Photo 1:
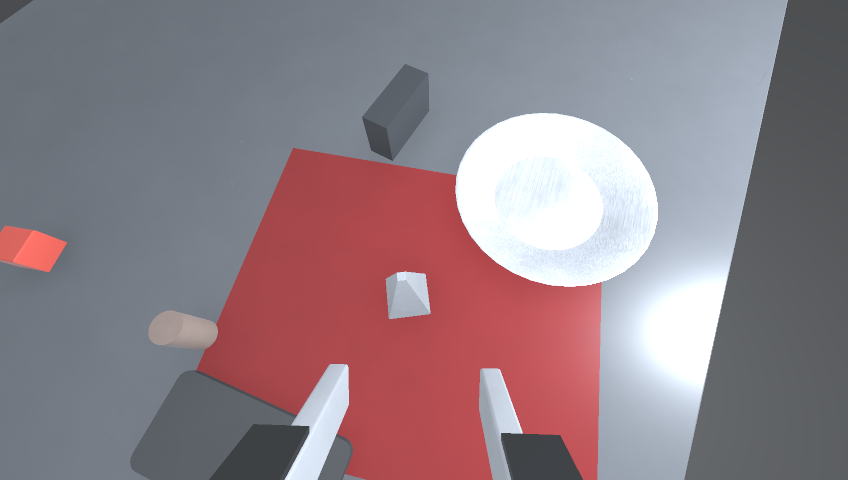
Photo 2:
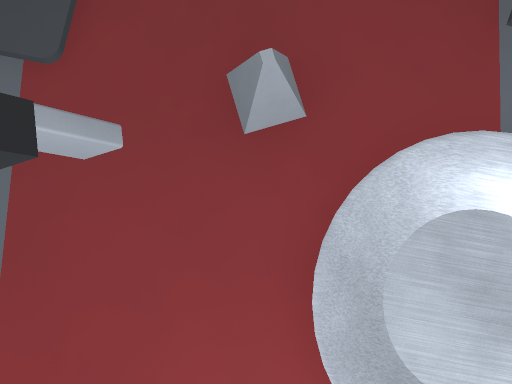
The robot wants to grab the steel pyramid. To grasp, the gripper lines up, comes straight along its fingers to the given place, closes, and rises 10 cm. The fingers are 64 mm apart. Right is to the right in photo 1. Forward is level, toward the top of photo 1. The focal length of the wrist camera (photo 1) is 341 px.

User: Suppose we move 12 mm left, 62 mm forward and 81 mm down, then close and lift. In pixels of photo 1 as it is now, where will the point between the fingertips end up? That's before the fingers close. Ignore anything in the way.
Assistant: (404, 298)

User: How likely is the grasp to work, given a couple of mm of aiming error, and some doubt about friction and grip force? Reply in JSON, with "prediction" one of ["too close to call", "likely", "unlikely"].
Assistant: {"prediction": "too close to call"}

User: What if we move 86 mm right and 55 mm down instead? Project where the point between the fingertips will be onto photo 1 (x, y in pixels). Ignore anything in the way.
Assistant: (554, 385)

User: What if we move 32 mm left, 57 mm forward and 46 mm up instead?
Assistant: (335, 244)

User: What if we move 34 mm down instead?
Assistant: (416, 386)

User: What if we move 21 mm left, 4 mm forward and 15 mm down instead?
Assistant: (375, 379)
